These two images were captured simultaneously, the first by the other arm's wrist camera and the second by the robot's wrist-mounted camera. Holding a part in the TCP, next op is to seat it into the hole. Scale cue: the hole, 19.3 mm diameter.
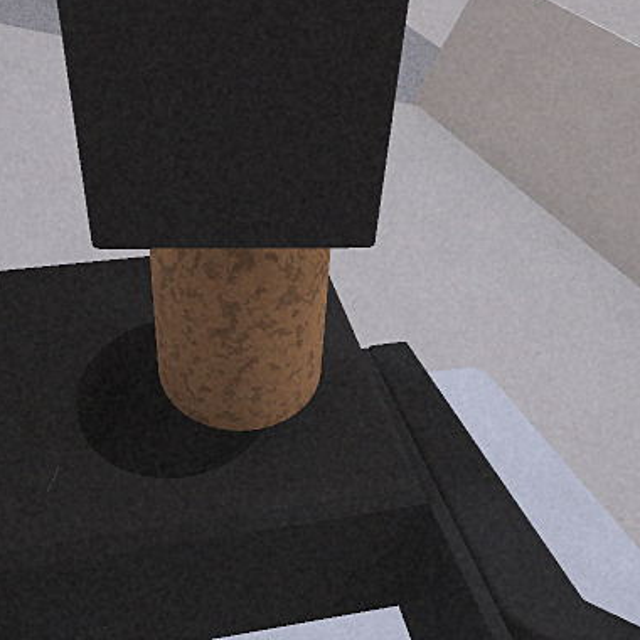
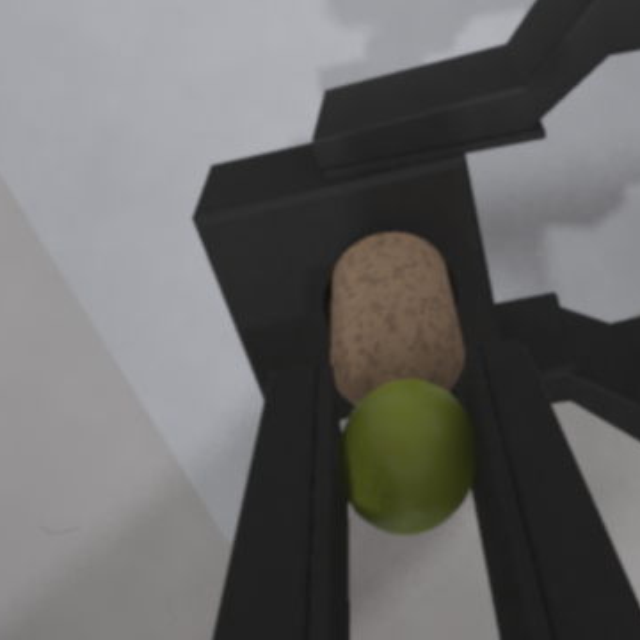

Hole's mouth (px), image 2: [391, 301]
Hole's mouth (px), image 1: [176, 388]
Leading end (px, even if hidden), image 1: [239, 365]
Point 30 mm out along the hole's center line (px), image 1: [160, 111]
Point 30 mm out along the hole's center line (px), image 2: [409, 485]
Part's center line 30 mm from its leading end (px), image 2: [409, 466]
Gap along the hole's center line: 3 mm
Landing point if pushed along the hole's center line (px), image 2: [388, 265]
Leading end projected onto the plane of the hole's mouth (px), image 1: [239, 387]
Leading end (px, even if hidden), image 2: [389, 278]

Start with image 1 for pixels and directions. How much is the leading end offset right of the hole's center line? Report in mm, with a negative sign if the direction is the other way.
6

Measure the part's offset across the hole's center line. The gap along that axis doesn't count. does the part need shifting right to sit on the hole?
no
